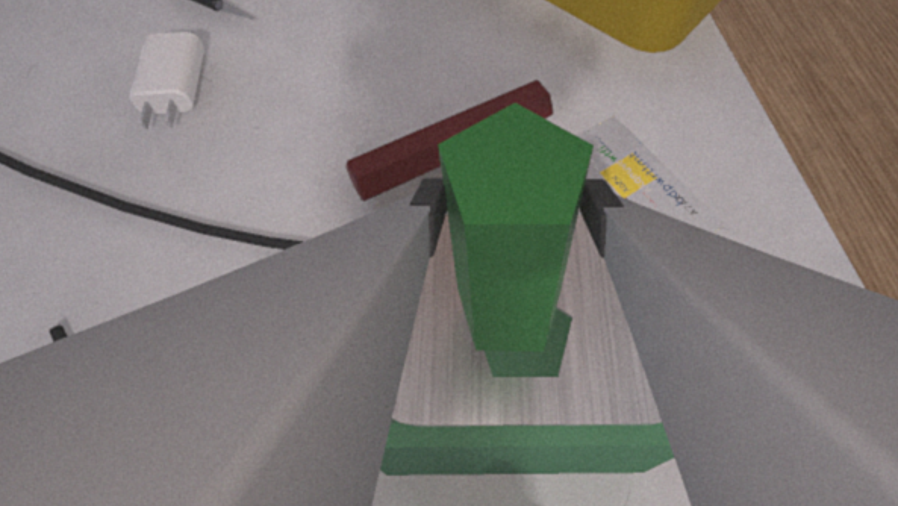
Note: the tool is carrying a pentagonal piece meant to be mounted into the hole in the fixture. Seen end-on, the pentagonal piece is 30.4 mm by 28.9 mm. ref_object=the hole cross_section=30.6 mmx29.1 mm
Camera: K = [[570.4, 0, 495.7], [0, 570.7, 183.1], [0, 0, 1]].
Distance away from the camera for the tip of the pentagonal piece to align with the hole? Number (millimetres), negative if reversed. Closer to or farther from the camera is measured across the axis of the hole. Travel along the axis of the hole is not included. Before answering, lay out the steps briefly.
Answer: Tip at [509, 306], hole at [523, 332]
Gap along the axis ≈ 9.7 mm
Pushed straight in, it lands at [507, 318]
Its miss has a component of 10.4 px away from the camera
Scale that way ≈ 3.2 px/mm
Offset = 10.4 / 3.2 = 3.2 mm
=> -3.2
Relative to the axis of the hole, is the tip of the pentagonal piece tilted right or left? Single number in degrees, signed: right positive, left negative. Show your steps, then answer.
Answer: Tip at [509, 306]
50 mm back along its center line: [513, 218]
If it were straight, that would be at [522, 222]
The difference has a component of 9.9 px left
At about 4.6 px/mm, that's 9.9 / 4.6 = 2.2 mm
Its top leans asin(2.2 / 50) = 3° that way, so its tip points right
=> 3
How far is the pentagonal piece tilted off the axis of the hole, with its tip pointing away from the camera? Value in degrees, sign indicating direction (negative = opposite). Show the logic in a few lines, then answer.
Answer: Tip at [509, 306]
50 mm back along its center line: [513, 218]
If it were straight, that would be at [522, 222]
The difference has a component of 2.6 px away from the camera
At about 3.99 px/mm, that's 2.6 / 3.99 = 0.7 mm
Its top leans asin(0.7 / 50) = 1° that way, so its tip points towards the camera
=> -1
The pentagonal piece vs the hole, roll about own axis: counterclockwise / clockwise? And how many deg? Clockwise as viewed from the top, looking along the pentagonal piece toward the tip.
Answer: Clockwise, 1°
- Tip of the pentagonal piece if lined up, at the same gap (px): [526, 321]
